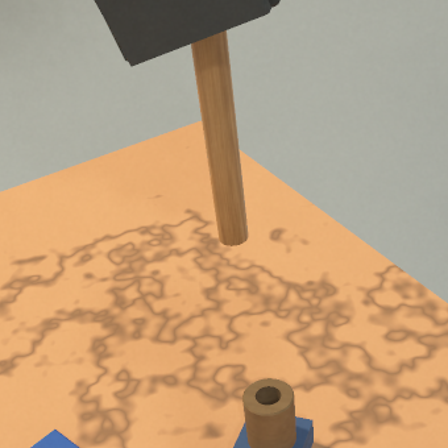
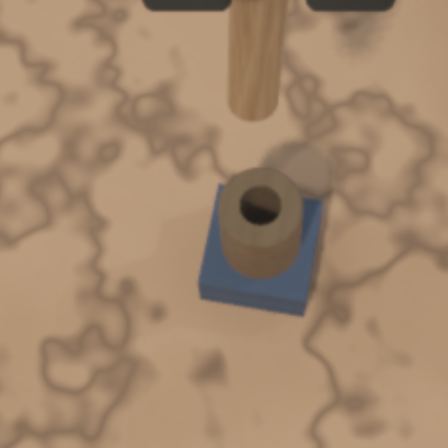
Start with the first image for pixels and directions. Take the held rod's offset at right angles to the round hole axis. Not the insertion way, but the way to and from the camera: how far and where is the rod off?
2 mm too far from the camera
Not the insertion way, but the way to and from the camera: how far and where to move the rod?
2 mm closer to the camera
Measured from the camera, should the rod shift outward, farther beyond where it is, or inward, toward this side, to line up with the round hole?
Inward
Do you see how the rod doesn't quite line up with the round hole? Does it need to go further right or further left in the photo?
It needs to go further right.
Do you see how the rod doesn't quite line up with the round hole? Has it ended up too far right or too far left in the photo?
It's ended up too far left.
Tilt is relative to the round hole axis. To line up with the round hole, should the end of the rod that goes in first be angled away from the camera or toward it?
toward
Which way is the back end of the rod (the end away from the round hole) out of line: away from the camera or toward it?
Toward it
